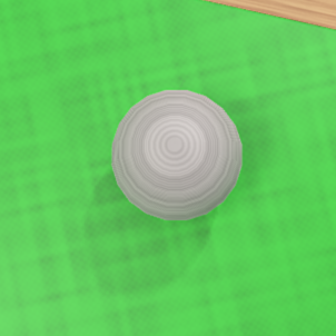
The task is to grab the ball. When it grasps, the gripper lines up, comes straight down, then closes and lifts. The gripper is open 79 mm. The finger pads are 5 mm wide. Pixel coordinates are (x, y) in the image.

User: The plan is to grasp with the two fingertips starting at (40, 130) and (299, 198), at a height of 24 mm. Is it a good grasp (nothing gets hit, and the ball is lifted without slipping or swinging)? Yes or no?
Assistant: Yes
